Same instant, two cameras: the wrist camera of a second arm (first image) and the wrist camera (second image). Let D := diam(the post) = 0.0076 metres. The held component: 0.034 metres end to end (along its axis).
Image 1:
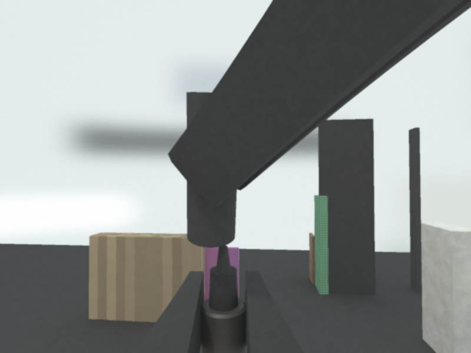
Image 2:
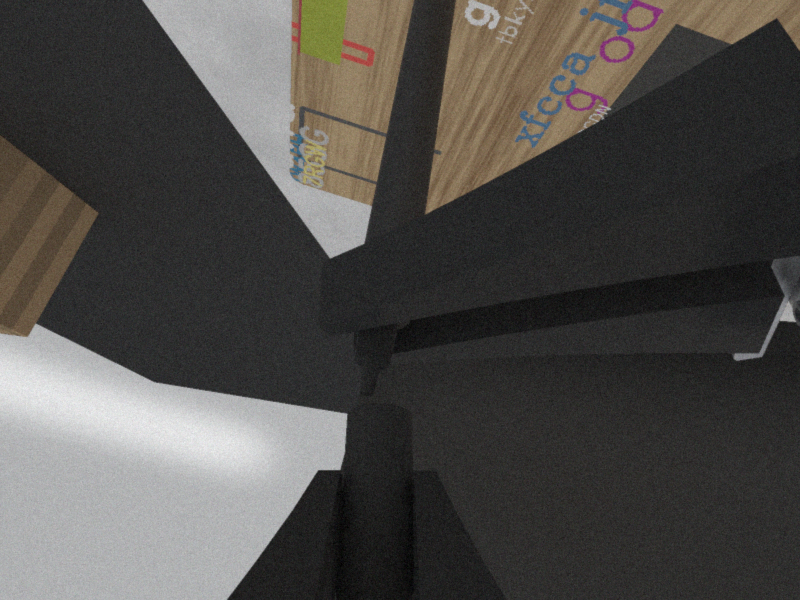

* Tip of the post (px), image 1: x=223, y=246
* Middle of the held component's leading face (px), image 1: x=211, y=237
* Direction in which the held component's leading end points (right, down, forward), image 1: [-0.03, 0.97, 0.23]
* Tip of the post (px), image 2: x=366, y=394
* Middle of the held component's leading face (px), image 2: x=379, y=414
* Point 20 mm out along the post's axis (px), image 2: x=346, y=511
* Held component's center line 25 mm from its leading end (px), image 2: x=375, y=569
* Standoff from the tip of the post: 2.9 mm
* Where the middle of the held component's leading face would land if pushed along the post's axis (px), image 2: x=382, y=399
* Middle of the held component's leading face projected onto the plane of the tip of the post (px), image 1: x=211, y=248
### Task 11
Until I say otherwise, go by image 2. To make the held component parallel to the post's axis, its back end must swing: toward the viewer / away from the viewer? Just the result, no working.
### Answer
Away
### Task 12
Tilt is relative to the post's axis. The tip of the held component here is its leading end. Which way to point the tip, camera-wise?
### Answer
Toward the camera.
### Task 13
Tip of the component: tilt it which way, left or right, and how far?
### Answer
7° to the right
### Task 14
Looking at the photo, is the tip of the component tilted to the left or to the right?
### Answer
To the left.
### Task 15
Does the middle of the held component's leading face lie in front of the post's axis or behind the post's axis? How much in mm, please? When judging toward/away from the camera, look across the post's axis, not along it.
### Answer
Behind, 1.7 mm
